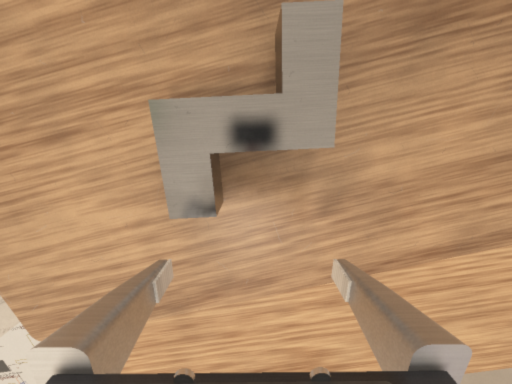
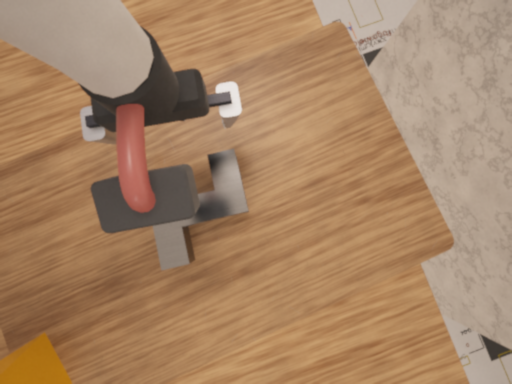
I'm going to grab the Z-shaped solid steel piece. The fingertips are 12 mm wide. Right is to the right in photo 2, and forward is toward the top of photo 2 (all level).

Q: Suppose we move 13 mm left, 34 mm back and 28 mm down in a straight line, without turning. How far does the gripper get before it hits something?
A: About 26 mm
